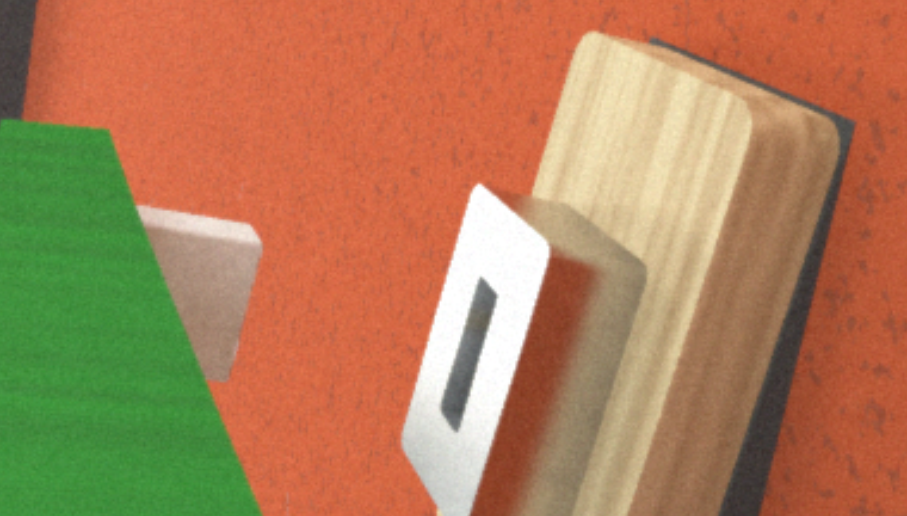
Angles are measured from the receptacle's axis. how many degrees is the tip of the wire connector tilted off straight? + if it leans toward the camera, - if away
-3°
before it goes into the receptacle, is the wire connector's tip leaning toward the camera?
no
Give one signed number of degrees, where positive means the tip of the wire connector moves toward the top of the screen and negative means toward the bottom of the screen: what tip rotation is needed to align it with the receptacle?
-2
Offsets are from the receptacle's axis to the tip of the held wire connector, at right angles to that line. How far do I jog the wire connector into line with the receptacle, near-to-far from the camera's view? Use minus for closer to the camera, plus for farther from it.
+5 mm
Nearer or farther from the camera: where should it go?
farther
